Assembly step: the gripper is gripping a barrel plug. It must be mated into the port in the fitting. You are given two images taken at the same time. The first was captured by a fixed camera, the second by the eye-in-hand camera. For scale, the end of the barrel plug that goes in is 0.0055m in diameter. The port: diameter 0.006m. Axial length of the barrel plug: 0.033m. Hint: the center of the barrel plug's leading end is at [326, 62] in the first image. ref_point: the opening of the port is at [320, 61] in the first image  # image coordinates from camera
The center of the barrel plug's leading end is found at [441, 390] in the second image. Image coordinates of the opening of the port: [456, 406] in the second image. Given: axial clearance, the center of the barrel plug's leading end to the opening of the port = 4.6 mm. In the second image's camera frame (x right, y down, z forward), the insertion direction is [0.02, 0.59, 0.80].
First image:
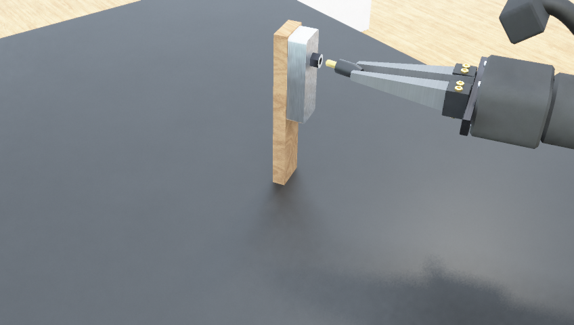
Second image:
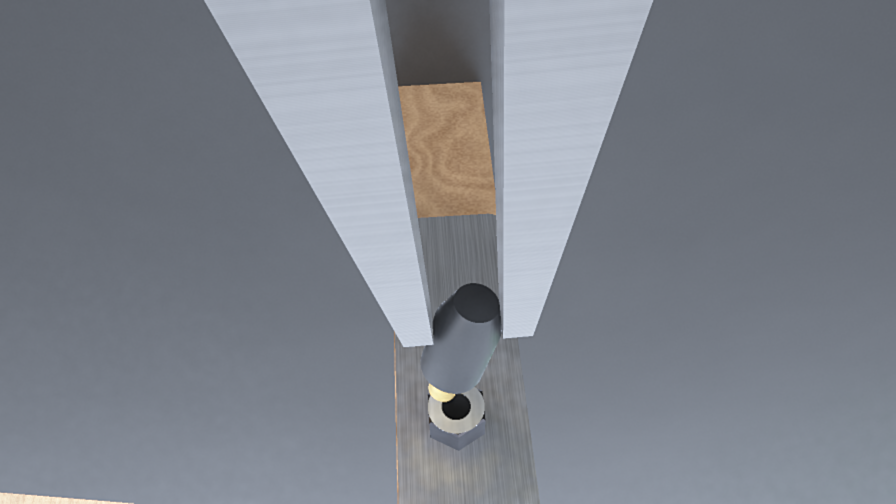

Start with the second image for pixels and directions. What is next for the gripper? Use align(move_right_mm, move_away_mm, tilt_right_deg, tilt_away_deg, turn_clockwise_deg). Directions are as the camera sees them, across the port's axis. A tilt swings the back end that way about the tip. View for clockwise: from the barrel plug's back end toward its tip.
align(2.8, -1.4, -12, 0, 0)
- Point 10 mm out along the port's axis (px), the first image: [331, 63]
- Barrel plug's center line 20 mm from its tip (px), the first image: [347, 69]
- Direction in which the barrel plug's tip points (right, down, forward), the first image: [-0.82, -0.34, 0.46]
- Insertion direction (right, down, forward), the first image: [-0.92, -0.24, 0.31]
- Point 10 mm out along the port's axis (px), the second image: [455, 384]
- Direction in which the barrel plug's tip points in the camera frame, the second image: [-0.18, 0.59, 0.79]
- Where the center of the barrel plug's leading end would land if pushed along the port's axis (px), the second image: [442, 400]
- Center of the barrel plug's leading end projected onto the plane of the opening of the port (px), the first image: [321, 61]

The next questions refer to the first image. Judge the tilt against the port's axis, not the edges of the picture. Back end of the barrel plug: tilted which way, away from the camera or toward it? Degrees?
Toward the camera, 10°

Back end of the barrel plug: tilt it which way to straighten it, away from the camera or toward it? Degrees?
Away from the camera, 10°
